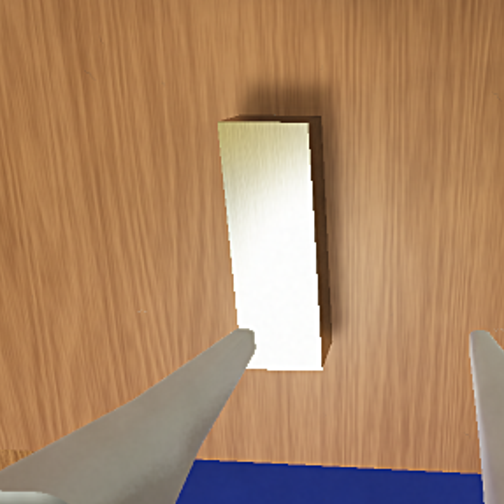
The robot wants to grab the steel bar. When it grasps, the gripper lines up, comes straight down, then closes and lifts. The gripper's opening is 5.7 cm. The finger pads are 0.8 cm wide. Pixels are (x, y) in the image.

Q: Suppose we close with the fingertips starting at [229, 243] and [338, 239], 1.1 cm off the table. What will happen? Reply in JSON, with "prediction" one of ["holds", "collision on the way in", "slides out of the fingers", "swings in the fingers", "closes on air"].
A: {"prediction": "holds"}
